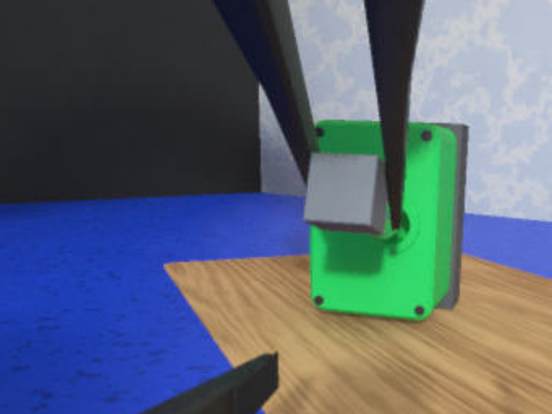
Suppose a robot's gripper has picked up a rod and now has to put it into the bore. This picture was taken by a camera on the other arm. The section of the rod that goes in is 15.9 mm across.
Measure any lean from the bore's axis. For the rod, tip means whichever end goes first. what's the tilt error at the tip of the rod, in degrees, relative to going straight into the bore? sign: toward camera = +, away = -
-8°
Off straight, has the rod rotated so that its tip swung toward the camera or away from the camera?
Away from the camera
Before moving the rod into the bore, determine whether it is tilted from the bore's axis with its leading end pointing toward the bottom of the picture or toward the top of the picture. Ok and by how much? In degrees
down, 16 deg
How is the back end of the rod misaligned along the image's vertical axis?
Tilted up
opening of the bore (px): (390, 224)
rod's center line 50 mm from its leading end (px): (345, 192)
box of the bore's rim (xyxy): [371, 204, 410, 244]
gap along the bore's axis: 11.4 mm
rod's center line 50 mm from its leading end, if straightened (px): (339, 237)
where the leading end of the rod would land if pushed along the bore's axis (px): (390, 219)
